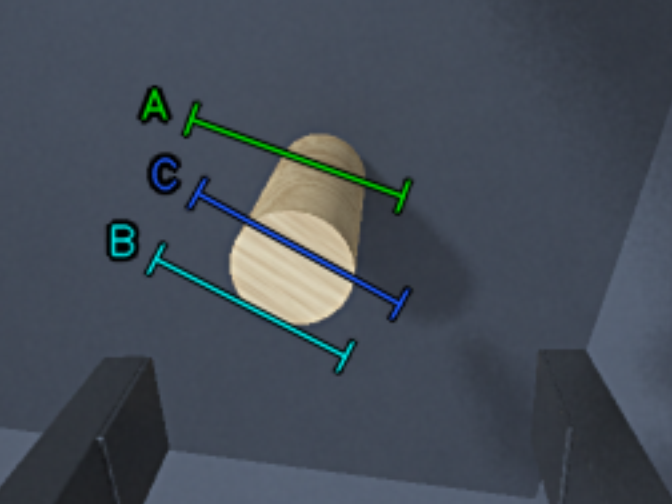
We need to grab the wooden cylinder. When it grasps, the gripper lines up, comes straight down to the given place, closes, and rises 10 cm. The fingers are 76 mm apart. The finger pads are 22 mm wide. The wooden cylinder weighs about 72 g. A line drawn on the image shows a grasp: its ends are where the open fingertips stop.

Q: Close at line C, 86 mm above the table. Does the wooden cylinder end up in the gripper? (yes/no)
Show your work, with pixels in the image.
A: Open fingertips: (197, 193) and (399, 304)
Way in: clear.
The fingers overlap it by 17 mm from their tips.
Width at the pads: 37 mm
Once gripped, the pads press on it head-on.
Weight: about 72 g
Center of mass: (309, 215), 0 mm horizontally from the middle of where it's gripped
The pads can hold that.
Answer: yes
